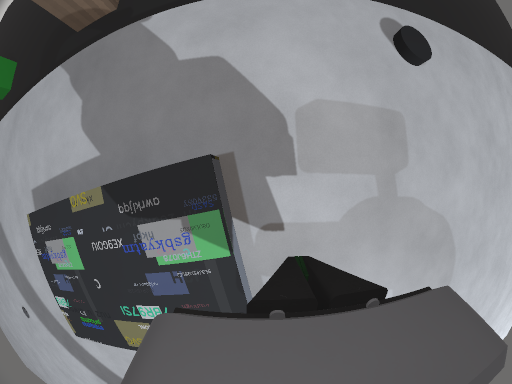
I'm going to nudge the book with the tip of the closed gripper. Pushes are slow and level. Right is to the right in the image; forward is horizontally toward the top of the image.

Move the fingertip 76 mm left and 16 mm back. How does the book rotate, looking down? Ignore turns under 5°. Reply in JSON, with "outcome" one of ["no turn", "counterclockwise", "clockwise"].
{"outcome": "no turn"}

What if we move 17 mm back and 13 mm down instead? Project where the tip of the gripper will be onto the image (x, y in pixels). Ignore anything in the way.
[292, 274]

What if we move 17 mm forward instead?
[299, 231]
